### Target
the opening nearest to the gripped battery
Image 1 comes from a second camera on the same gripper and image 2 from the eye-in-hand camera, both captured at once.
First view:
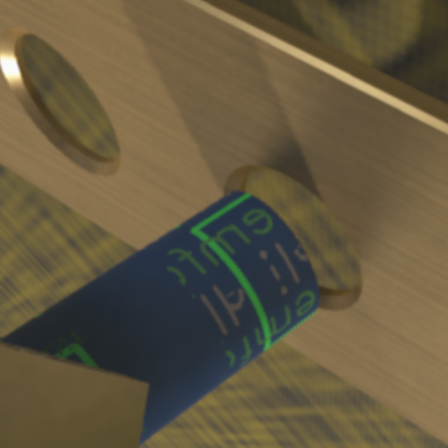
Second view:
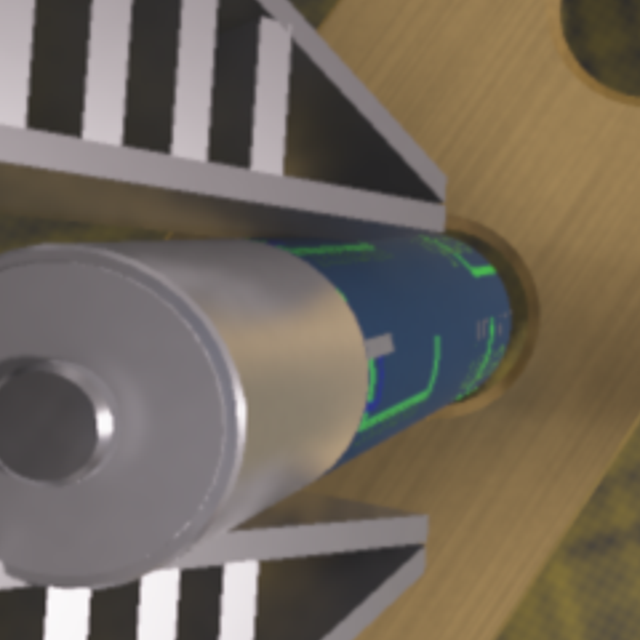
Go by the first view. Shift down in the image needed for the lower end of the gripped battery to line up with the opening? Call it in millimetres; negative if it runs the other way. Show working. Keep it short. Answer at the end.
Tip at [272, 254], opening at [291, 242]
Gap along the axis ≈ 2.4 mm
Pushed straight in, it lands at [287, 239]
Its miss has a component of 4.5 px up in the image
Scale that way ≈ 10.15 px/mm
Offset = 4.5 / 10.15 = 0.4 mm
So: +0.4
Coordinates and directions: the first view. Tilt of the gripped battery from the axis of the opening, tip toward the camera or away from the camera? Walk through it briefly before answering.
Tip at [272, 254]
10 mm back along its center line: [193, 309]
If it were straight, that would be at [206, 319]
The difference has a component of 3.2 px away from the camera
At about 4.07 px/mm, that's 3.2 / 4.07 = 0.8 mm
Its rear end leans asin(0.8 / 10) = 5° that way, so its tip points toward the camera
So: toward
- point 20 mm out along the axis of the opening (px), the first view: [154, 376]
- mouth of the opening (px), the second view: [435, 315]
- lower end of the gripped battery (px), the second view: [425, 318]
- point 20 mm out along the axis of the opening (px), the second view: [379, 299]
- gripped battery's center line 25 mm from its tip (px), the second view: [306, 352]
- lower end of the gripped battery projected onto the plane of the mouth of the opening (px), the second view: [431, 320]
